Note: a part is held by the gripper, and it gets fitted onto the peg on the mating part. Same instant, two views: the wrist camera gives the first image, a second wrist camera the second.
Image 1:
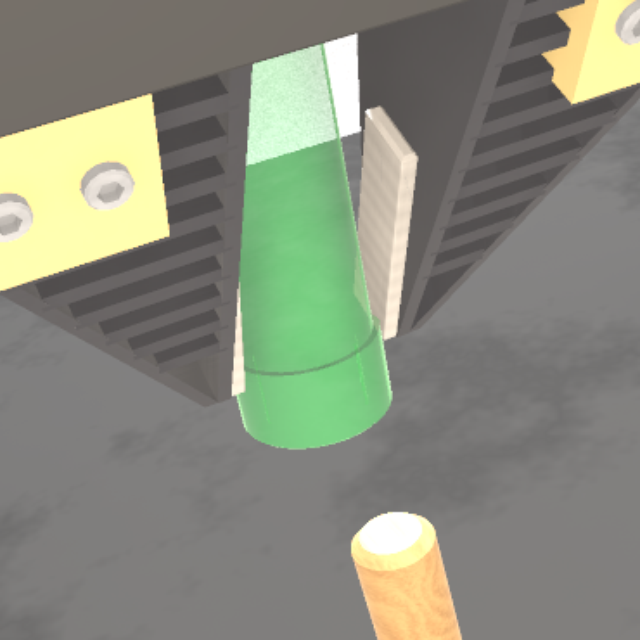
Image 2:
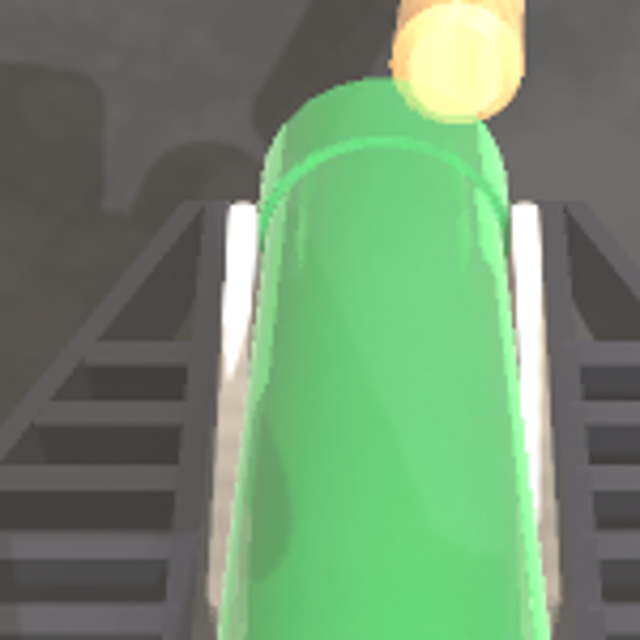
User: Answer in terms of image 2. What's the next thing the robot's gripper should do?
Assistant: Swing the part's back end 4 deg left, pivoting on its leading end. Move the part 5 mm right. Then push it straight on.
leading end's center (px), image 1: (317, 407)
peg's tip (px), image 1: (390, 532)
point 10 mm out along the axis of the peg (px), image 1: (374, 477)
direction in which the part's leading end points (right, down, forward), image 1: [0.18, 0.84, 0.51]
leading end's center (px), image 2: (383, 188)
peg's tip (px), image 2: (456, 71)
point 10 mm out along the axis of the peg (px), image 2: (451, 118)
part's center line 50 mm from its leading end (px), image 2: (383, 608)
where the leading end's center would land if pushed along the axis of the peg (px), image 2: (403, 67)
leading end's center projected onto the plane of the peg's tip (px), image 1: (358, 546)
